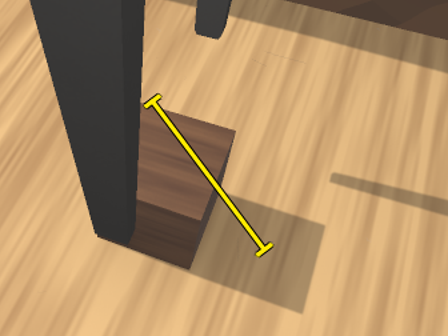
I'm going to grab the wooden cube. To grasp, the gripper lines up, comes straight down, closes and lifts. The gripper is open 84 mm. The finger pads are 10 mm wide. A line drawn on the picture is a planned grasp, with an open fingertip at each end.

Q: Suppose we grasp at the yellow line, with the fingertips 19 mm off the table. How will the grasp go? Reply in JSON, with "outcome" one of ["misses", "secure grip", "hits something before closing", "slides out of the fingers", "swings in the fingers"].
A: {"outcome": "slides out of the fingers"}
